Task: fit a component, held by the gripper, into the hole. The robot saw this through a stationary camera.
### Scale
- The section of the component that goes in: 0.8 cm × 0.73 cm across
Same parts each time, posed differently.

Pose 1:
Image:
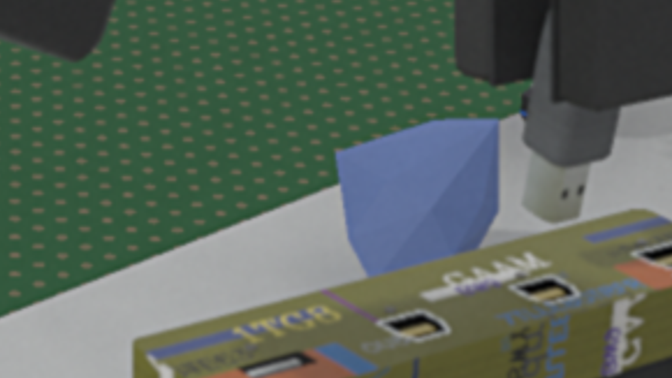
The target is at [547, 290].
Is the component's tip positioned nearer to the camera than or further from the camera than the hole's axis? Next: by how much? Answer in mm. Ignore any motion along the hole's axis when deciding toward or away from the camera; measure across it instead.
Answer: 11.9 mm further

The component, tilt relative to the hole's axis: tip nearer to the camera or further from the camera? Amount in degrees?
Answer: 6° further

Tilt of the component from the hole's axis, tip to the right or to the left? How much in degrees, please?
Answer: 6° left
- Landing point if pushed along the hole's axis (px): [547, 262]
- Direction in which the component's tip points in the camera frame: [-0.15, 0.81, 0.57]

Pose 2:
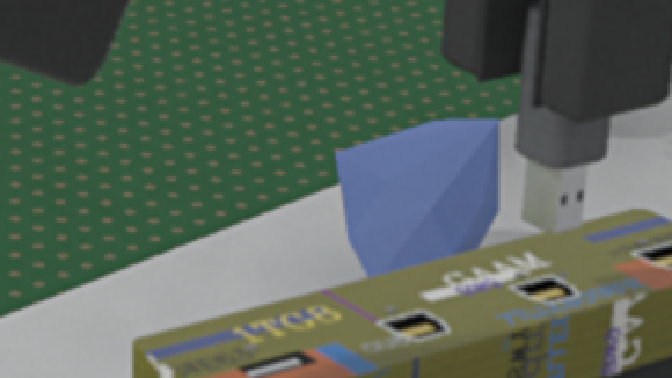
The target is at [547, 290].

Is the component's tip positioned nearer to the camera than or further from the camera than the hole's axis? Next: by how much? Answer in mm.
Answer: 0.0 mm

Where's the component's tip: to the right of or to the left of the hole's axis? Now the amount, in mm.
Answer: 0.0 mm

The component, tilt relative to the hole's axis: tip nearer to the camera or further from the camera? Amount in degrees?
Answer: 0°

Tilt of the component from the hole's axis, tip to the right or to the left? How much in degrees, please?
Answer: 0°
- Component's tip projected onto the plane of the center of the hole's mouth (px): [547, 290]
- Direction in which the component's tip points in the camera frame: [-0.06, 0.88, 0.48]

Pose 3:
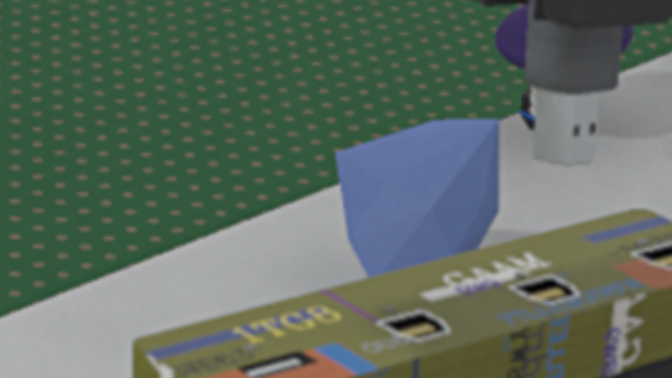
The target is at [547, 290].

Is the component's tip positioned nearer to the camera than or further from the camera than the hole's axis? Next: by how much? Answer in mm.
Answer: 1.1 mm nearer

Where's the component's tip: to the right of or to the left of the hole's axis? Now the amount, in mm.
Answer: 1.0 mm right

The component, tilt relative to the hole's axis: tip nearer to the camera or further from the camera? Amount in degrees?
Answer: 9° nearer

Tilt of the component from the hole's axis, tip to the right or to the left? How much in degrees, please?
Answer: 2° right
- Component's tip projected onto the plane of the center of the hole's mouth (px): [553, 293]
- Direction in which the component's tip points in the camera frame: [-0.04, 0.94, 0.34]

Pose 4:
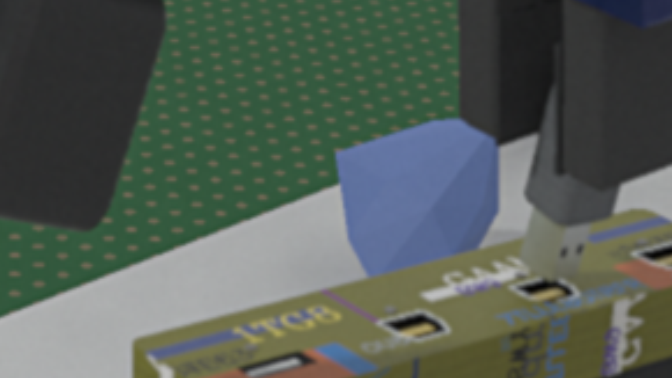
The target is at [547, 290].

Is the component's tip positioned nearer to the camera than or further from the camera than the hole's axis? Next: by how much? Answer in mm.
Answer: 1.5 mm further

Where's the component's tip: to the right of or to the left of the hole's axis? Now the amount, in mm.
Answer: 0.1 mm right

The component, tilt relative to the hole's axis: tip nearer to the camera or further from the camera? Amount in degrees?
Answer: 6° further

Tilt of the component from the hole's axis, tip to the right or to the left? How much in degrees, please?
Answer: 9° left
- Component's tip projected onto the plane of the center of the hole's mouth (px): [548, 287]
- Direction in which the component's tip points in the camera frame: [-0.20, 0.80, 0.57]

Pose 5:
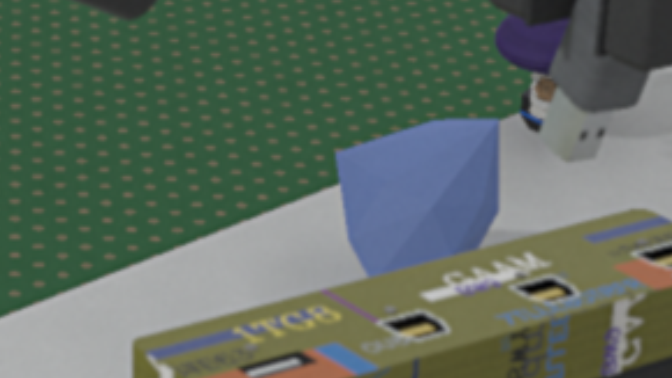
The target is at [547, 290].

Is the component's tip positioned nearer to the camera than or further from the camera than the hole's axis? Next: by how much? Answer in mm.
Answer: 1.1 mm further

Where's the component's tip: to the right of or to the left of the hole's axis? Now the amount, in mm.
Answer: 1.3 mm right

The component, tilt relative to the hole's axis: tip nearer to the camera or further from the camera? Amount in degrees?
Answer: 15° further

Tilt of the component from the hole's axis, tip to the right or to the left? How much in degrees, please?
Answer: 14° left
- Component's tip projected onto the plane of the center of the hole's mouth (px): [555, 288]
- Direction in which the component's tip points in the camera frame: [-0.27, 0.69, 0.67]

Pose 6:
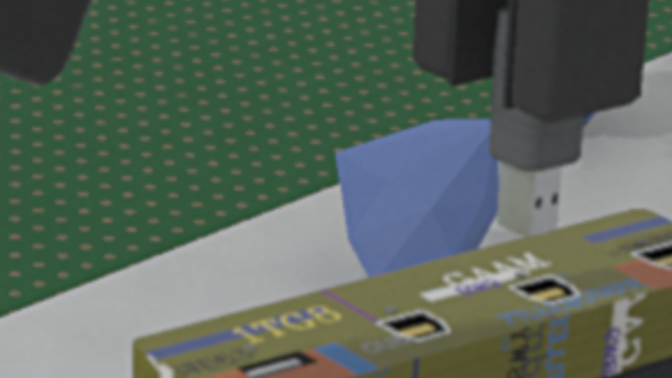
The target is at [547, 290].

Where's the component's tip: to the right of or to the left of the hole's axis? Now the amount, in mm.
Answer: 3.9 mm left

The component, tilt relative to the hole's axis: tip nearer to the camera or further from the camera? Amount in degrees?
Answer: 1° nearer

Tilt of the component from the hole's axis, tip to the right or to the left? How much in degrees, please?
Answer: 1° right
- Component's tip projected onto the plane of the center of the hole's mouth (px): [523, 288]
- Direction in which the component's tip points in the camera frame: [-0.04, 0.89, 0.45]

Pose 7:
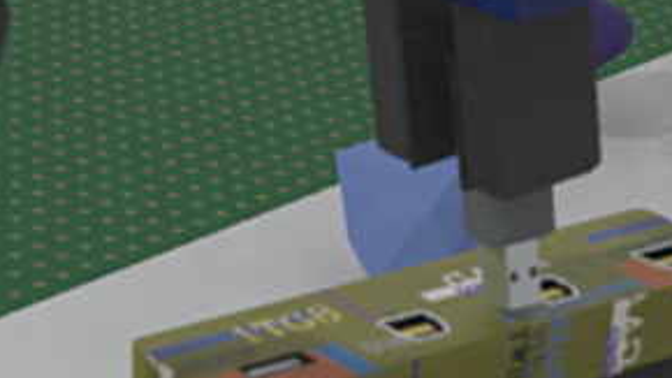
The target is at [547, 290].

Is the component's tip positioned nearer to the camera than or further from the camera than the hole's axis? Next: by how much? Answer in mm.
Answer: 9.9 mm nearer

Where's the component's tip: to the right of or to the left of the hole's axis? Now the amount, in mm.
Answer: 5.0 mm left

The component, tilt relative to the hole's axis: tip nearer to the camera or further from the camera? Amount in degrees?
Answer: 1° nearer

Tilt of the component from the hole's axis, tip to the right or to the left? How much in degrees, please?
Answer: 9° right
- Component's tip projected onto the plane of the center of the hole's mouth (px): [514, 311]
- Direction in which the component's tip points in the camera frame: [0.10, 0.89, 0.45]

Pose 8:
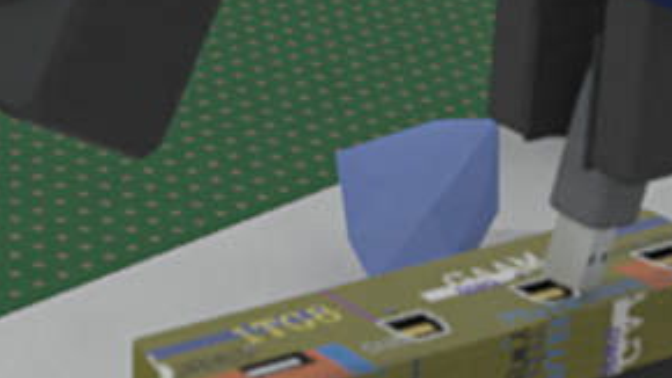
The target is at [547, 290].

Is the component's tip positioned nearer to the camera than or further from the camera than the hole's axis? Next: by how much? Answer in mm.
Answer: 0.8 mm nearer

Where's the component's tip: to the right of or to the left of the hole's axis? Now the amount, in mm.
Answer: 3.9 mm right

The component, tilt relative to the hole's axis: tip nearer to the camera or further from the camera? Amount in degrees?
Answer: 2° nearer

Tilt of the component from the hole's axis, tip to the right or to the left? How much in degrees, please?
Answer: 10° left
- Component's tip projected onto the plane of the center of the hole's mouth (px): [570, 294]
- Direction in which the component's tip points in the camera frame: [-0.24, 0.86, 0.44]
